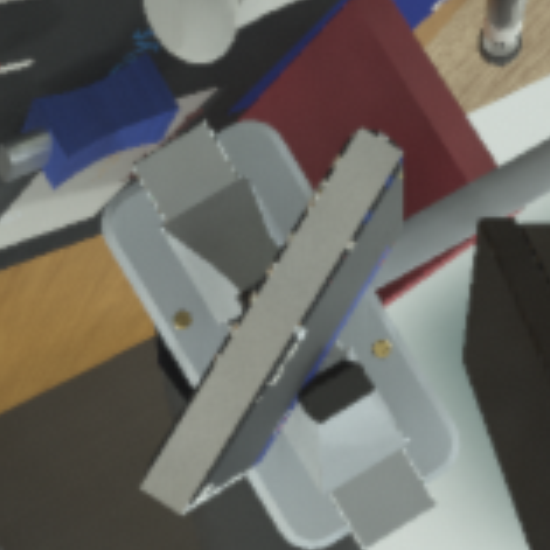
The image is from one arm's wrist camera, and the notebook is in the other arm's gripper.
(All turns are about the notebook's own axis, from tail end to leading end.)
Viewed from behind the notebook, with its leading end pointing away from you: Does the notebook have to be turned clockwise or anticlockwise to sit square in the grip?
anticlockwise
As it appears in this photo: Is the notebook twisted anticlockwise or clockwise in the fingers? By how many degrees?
anticlockwise, 28 deg
